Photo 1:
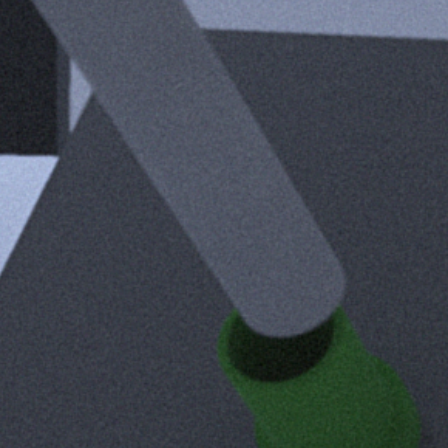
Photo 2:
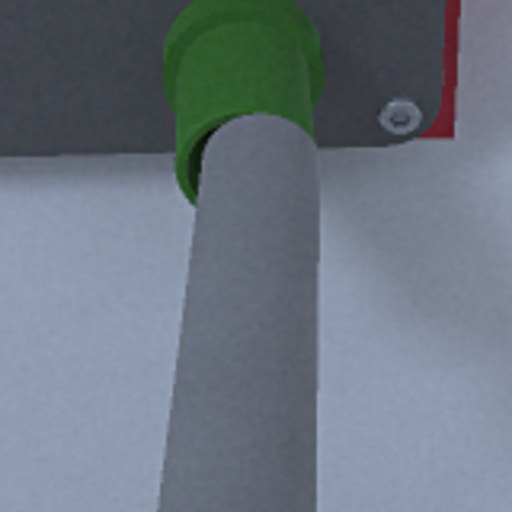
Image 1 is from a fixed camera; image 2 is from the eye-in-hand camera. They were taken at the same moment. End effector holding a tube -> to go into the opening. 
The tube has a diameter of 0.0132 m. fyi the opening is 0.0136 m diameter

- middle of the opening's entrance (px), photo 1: [279, 335]
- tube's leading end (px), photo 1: [292, 292]
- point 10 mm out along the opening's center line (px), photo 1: [252, 292]
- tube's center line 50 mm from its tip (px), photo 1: [120, 17]
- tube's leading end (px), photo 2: [261, 164]
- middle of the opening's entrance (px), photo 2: [245, 169]
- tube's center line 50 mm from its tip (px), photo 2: [239, 480]
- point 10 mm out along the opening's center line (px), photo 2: [247, 221]
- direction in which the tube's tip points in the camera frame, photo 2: [0.06, -0.47, 0.88]
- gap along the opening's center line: 5 mm
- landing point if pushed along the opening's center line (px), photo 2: [260, 141]
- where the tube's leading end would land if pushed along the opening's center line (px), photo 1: [303, 312]
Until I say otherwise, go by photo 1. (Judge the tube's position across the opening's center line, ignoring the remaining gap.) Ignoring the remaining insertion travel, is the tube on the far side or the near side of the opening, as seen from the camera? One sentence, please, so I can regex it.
It is on the far side.
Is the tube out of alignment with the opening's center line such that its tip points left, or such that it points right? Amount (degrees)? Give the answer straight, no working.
right, 1°
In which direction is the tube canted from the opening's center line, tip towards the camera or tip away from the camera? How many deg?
towards, 4°
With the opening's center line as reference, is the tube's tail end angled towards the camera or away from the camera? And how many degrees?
away, 4°
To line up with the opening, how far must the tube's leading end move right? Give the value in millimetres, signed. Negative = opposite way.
-4
